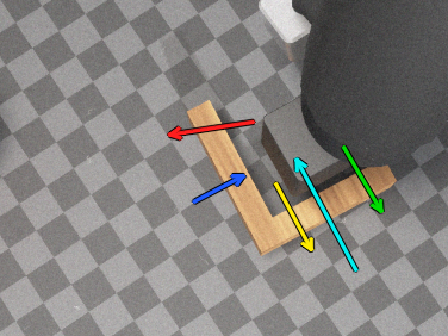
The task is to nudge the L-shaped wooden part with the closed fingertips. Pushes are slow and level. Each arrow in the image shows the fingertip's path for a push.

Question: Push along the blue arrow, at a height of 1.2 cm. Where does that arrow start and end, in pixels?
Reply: From [194, 201] to [243, 175]

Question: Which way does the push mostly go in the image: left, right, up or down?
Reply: right

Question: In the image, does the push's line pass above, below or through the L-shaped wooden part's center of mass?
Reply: Above it

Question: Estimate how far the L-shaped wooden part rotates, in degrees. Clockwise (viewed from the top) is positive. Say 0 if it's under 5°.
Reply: 8
